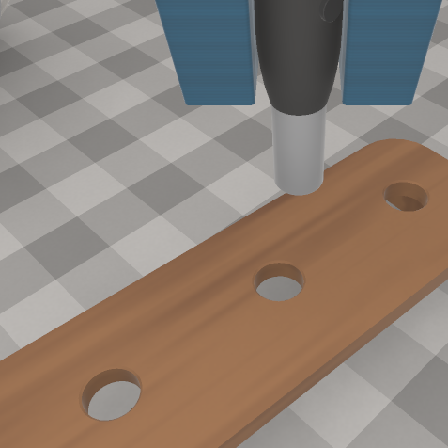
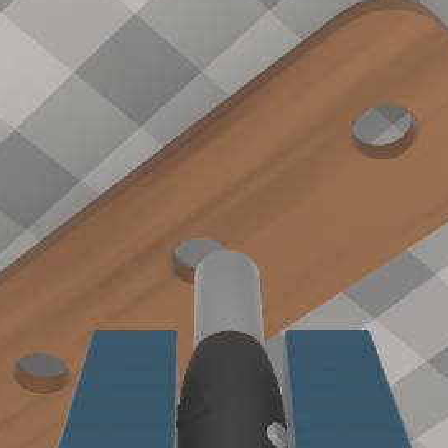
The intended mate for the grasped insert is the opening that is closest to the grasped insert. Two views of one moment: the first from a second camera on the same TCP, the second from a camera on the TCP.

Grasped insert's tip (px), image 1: (298, 179)
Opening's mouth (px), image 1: (278, 280)
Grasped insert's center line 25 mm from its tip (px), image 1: (298, 33)
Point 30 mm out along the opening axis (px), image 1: (273, 134)
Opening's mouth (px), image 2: (200, 263)
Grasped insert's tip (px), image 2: (226, 274)
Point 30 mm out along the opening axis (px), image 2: (199, 422)
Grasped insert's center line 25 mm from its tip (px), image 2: (231, 424)
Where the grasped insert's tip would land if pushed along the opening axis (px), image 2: (225, 209)
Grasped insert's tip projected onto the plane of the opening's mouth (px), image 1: (298, 240)
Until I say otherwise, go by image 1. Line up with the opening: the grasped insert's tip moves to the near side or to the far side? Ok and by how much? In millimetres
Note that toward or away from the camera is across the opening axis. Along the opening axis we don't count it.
Near side, 9 mm
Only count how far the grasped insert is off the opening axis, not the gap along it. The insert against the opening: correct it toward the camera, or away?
toward the camera
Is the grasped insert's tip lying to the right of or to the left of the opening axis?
Right
